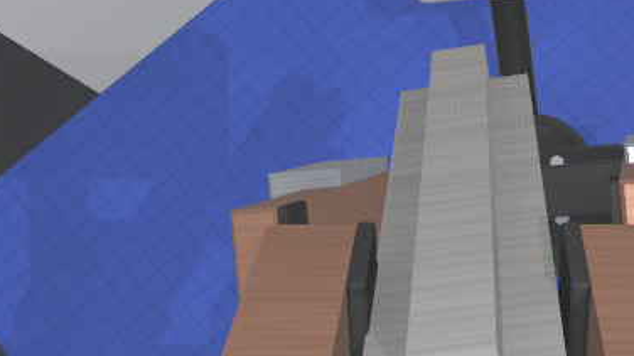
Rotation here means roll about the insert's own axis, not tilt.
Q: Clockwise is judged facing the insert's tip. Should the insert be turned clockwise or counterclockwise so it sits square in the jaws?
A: counterclockwise

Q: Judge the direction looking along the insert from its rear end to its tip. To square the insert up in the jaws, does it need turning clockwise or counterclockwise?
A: clockwise
